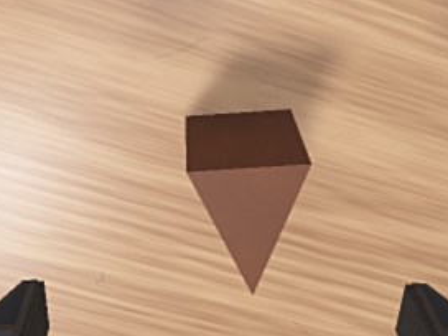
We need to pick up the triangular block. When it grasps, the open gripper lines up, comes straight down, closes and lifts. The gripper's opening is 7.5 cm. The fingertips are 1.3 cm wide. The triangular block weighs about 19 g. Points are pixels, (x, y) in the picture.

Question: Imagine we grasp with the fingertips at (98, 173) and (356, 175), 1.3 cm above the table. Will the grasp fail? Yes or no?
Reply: No
